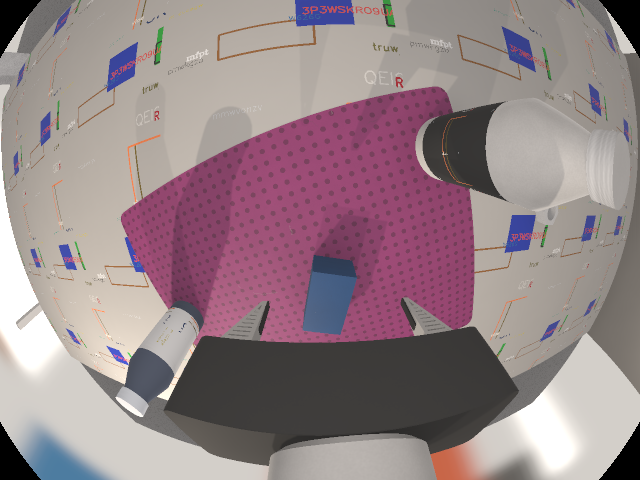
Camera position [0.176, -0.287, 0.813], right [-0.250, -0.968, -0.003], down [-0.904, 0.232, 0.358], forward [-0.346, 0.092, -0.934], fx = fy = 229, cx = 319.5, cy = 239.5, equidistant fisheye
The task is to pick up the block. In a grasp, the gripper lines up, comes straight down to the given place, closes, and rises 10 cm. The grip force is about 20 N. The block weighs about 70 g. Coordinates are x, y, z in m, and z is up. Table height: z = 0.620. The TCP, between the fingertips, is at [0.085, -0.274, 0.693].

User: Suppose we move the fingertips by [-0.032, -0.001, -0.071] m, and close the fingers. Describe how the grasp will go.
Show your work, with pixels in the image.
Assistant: Open fingertips: [294, 286] and [382, 284]
Their height above the table: 0.002 m
Way in: clear.
The fingers overlap it by 0.030 m from their tips.
Width at the pads: 0.038 m
Once gripped, the pads press on it about 10° from head-on.
Weight: about 70 g
Center of mass: [327, 296], 0.003 m horizontally from the middle of where it's gripped
The pads can hold that.
Answer: It's held firmly, and lifts cleanly.
